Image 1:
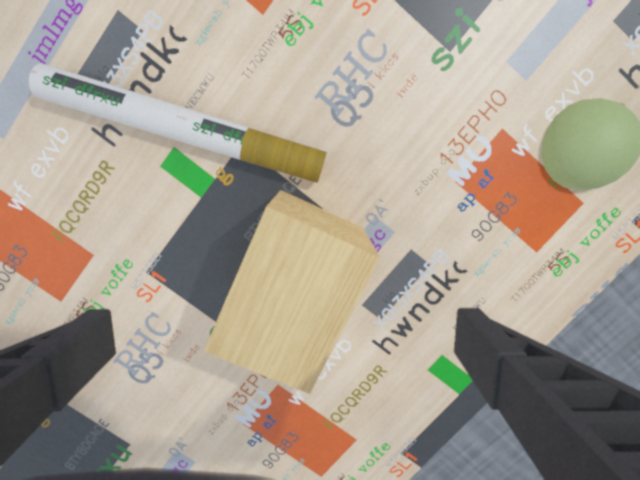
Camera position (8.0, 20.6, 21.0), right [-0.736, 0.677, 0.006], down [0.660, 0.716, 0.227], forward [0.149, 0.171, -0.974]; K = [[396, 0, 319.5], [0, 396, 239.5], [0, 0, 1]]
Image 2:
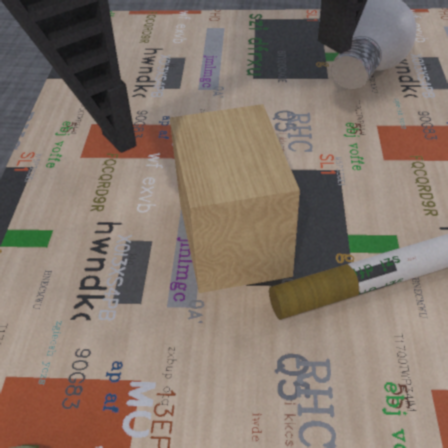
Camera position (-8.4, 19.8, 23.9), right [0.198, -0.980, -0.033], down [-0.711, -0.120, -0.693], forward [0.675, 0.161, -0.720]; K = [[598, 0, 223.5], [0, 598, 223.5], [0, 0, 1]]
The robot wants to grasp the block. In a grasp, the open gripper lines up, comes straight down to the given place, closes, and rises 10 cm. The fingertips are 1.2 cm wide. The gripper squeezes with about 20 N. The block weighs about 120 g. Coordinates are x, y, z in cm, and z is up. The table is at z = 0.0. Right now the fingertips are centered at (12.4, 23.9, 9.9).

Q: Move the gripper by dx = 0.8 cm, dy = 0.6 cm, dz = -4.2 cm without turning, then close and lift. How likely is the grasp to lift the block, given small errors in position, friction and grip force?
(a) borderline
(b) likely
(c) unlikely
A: a

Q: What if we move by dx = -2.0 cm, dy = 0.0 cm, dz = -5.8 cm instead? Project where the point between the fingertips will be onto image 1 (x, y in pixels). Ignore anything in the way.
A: (328, 242)

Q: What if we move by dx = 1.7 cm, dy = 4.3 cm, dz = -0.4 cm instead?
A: (338, 445)

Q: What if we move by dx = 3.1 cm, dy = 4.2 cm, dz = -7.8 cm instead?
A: (310, 354)

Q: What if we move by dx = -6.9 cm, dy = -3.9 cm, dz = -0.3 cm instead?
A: (370, 65)

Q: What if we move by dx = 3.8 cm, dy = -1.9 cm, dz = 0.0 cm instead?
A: (153, 368)

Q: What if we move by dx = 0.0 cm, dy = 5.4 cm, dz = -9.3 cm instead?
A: (366, 321)

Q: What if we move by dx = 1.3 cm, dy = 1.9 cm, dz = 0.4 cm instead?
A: (295, 404)

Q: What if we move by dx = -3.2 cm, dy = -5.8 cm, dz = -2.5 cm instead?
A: (240, 116)
